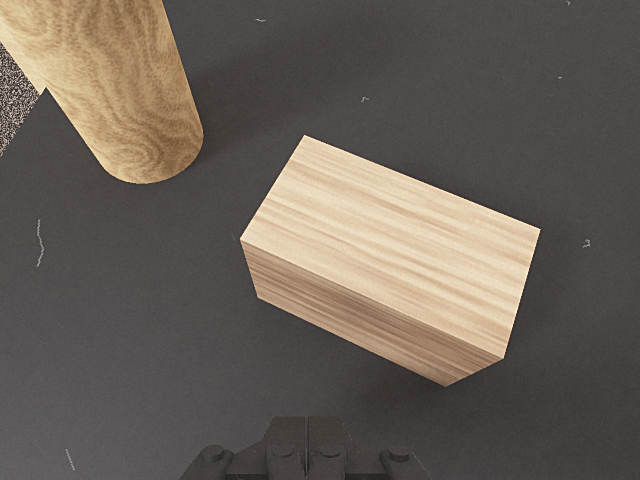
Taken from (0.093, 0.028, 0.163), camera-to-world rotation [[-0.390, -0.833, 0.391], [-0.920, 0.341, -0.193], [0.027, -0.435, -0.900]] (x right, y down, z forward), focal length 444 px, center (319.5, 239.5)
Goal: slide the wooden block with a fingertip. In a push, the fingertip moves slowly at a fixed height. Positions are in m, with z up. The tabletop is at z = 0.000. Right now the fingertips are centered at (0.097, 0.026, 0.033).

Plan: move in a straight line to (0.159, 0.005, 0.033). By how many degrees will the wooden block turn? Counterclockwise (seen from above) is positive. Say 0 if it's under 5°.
-31

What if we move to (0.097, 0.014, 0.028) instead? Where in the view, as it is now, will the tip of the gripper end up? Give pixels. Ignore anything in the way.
(345, 418)
